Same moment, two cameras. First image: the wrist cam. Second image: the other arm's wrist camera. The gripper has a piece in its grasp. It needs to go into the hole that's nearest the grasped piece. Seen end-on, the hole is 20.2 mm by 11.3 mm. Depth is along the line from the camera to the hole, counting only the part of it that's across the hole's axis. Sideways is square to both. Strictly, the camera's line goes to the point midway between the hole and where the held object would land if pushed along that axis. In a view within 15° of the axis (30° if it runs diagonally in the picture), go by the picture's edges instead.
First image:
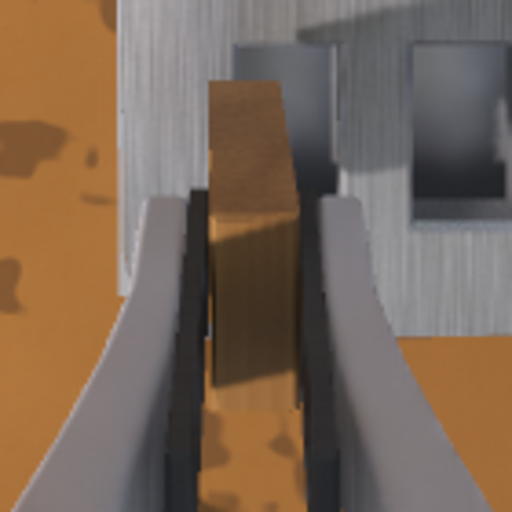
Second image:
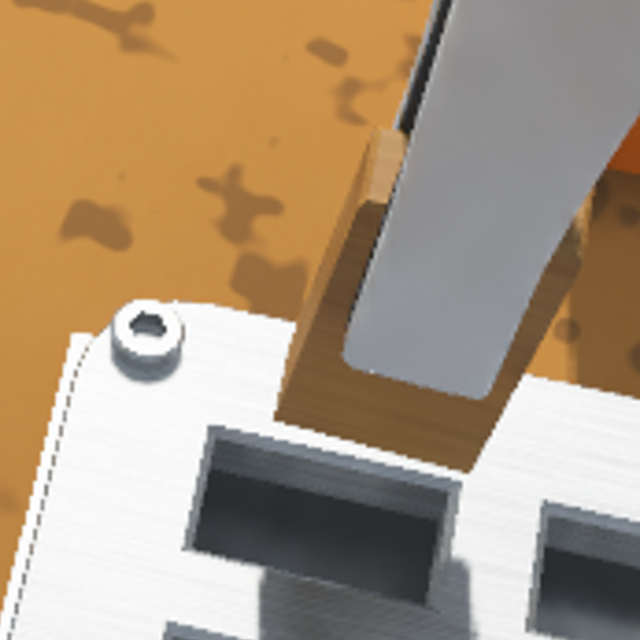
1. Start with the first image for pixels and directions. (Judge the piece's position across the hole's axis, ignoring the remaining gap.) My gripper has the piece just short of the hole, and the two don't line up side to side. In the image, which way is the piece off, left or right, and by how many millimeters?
Left, 5.1 mm
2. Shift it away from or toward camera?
Away
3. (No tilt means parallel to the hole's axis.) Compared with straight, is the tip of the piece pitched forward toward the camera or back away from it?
The tip is pitched back away from the camera.
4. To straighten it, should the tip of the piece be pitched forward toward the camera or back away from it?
The tip should be pitched forward toward the camera.
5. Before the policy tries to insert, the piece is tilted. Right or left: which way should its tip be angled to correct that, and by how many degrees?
Right, 2.1 degrees
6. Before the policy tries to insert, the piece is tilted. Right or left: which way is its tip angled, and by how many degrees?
Left, 2.1 degrees
